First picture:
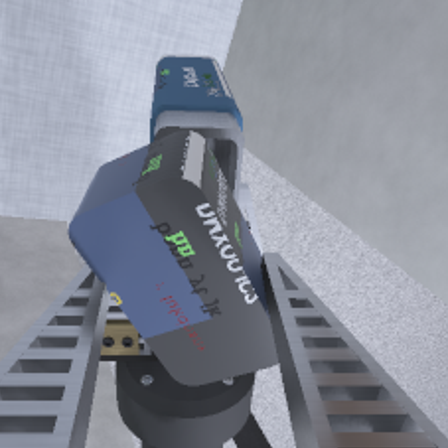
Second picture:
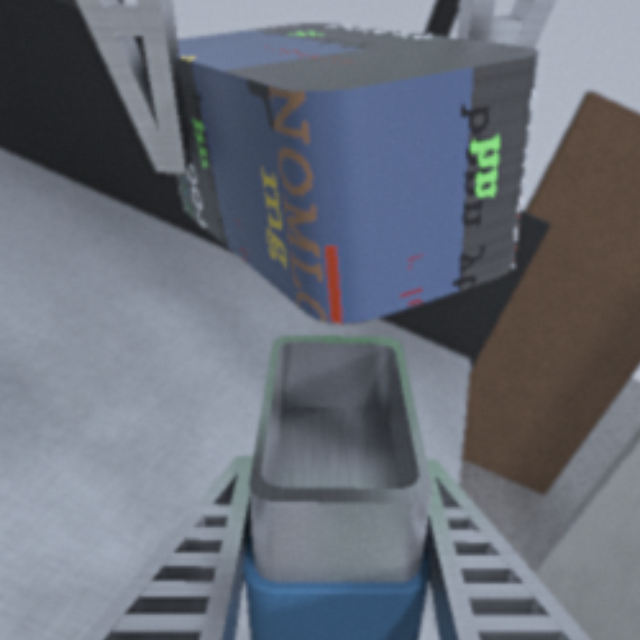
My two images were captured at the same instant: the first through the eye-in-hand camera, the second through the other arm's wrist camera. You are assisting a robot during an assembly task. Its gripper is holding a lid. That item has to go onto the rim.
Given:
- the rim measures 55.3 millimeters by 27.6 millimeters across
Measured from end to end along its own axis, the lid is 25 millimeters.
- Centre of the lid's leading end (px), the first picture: (192, 240)
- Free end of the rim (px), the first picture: (196, 209)
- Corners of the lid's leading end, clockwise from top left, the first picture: (85, 171), (197, 121), (283, 298), (188, 326)
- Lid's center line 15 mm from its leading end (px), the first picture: (188, 274)
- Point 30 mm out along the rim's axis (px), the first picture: (201, 258)
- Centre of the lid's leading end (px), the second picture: (327, 231)
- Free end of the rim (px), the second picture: (339, 402)
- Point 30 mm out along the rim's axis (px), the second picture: (345, 233)
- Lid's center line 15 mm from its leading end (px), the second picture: (318, 126)
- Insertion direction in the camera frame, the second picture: [-0.04, 0.80, 0.60]
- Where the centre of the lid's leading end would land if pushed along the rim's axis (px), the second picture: (324, 387)
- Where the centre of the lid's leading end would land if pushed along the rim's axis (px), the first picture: (188, 195)
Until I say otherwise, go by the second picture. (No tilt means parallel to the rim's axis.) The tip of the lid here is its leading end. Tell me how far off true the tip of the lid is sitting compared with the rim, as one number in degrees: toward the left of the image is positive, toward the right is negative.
-6°
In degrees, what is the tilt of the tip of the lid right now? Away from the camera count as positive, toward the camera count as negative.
+4°
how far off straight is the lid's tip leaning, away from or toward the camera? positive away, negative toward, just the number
+4°
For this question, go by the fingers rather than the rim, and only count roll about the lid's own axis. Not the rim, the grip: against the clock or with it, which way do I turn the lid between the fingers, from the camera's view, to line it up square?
with
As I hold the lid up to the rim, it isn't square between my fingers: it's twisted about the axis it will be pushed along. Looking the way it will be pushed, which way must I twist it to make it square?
Clockwise
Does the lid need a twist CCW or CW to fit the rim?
It needs a 28° twist CW.
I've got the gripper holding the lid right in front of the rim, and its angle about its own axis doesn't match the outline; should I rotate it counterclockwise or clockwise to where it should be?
Rotate it 28° clockwise.
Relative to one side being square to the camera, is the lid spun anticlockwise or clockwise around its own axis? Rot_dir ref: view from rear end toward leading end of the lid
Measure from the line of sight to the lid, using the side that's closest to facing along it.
Anticlockwise
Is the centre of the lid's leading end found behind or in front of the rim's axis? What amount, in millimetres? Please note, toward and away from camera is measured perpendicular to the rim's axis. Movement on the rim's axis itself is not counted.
5 mm behind
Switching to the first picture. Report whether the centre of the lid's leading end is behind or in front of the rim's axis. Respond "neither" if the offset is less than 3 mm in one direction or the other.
In front
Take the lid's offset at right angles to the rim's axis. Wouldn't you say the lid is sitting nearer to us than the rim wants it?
Yes
